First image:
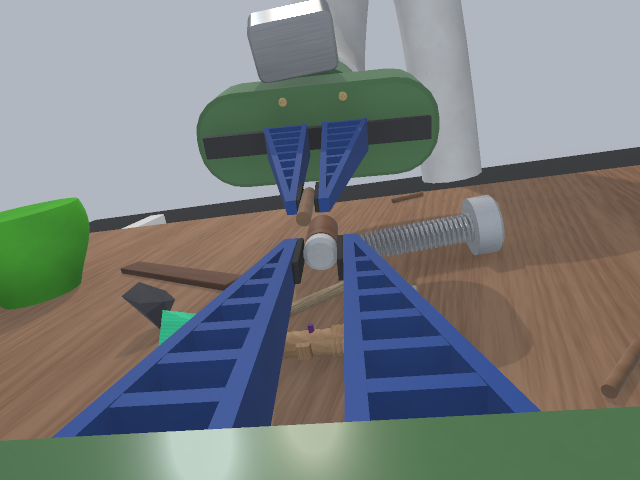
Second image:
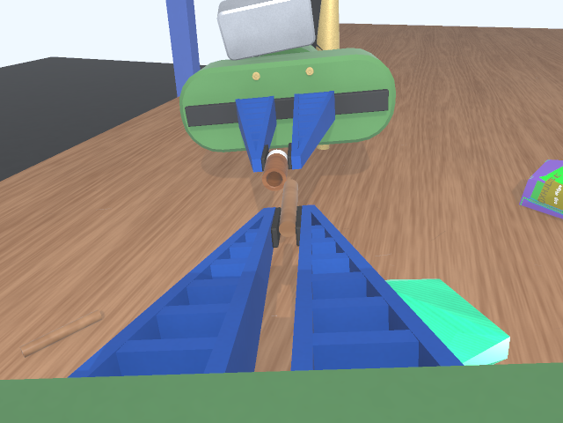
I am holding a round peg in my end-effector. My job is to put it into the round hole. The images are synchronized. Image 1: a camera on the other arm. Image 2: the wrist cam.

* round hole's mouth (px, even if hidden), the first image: (323, 229)
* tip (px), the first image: (303, 219)
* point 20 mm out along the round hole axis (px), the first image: (325, 212)
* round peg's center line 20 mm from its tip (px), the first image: (307, 203)
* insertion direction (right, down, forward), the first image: [-0.04, 0.32, -0.95]
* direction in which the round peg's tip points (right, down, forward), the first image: [-0.04, 0.35, -0.94]
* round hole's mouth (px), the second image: (274, 179)
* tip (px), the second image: (291, 186)
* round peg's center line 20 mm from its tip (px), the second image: (289, 208)
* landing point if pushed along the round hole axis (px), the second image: (291, 175)
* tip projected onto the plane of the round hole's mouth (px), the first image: (301, 227)

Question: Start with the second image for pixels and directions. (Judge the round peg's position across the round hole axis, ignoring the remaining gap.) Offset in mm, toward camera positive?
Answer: 2.5 mm

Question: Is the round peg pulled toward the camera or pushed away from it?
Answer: pulled

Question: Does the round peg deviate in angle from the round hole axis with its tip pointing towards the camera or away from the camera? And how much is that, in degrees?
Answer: 2° away

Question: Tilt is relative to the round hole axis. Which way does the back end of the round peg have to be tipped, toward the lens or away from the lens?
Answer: Away from the lens

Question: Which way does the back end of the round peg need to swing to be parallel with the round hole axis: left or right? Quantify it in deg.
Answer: 0°
